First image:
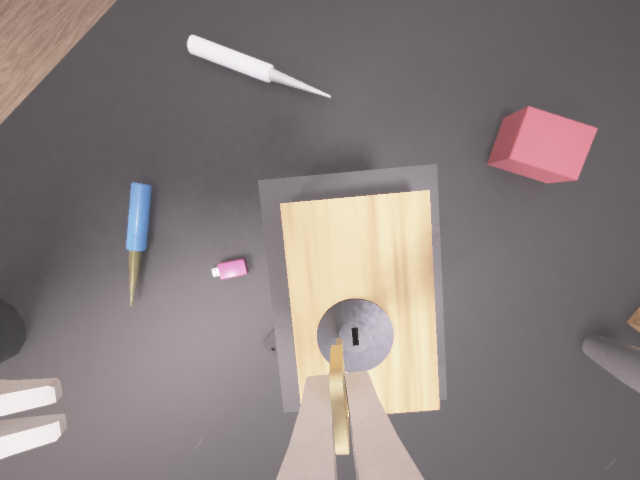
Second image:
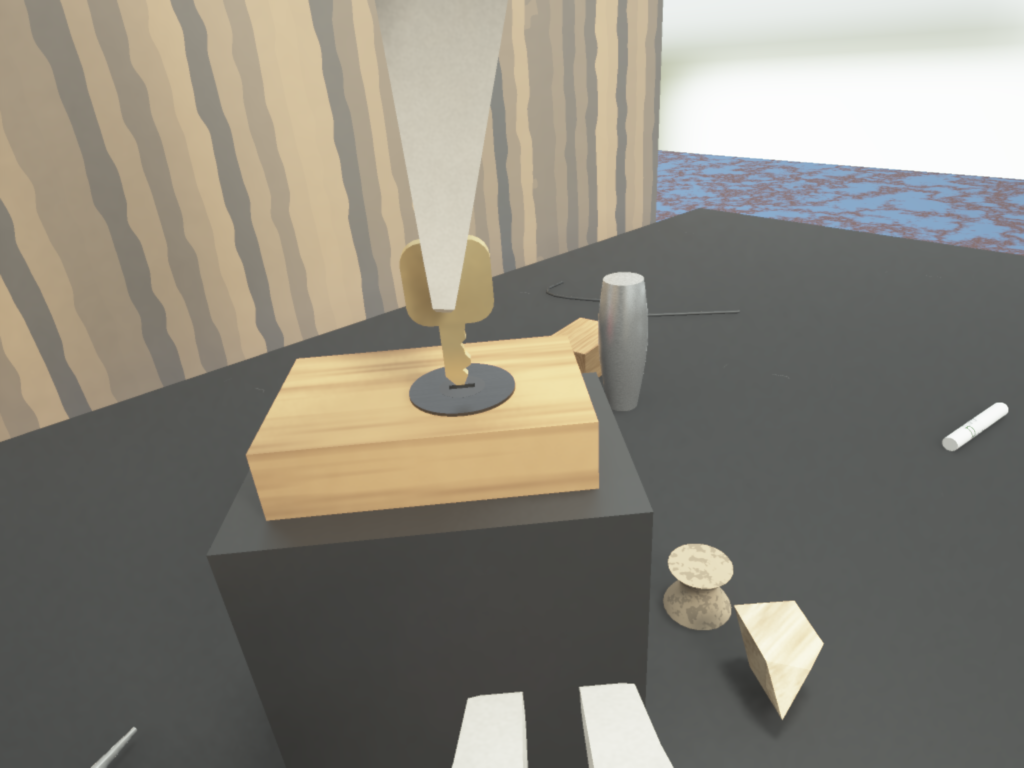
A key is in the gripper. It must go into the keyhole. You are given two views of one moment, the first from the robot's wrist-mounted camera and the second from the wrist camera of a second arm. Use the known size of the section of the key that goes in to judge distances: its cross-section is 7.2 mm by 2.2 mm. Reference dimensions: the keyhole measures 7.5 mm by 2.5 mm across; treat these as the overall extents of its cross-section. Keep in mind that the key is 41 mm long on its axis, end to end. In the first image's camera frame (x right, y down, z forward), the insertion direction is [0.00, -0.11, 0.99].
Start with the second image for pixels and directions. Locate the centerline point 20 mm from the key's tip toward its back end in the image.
(452, 316)
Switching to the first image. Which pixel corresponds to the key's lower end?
(339, 343)
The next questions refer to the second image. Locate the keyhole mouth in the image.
(462, 386)
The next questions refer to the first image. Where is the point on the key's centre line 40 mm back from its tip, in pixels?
(339, 422)
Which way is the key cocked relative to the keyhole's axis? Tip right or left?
right
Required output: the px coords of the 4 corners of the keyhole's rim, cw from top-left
(351, 327), (357, 327), (359, 345), (352, 345)
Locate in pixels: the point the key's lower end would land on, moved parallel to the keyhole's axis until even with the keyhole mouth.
(339, 337)
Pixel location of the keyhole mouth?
(355, 336)
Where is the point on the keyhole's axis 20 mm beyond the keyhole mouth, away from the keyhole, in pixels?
(362, 364)
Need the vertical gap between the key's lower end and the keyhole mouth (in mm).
5 mm
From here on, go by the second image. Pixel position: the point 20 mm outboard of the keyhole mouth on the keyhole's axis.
(454, 321)
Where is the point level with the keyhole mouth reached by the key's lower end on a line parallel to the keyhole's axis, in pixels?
(462, 397)
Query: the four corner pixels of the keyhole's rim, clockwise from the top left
(449, 385), (475, 383), (475, 387), (449, 389)
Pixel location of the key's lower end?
(460, 382)
